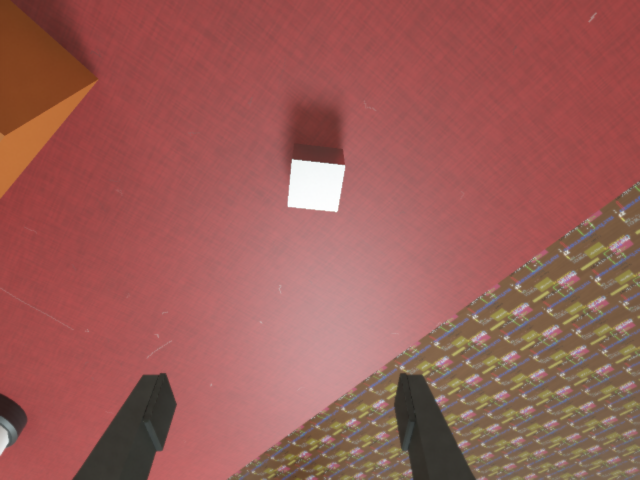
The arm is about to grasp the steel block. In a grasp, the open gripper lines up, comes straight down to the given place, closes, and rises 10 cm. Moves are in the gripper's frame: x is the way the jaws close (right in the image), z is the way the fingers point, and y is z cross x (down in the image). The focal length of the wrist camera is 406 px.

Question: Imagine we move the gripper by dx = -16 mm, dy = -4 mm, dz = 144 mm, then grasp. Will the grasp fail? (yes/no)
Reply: yes
